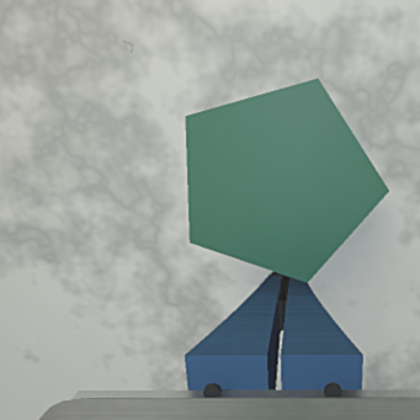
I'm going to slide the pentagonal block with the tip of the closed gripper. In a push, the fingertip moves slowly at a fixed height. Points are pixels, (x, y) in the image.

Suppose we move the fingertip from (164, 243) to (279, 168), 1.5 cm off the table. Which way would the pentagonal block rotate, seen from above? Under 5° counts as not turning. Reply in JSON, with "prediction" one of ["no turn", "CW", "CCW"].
{"prediction": "no turn"}
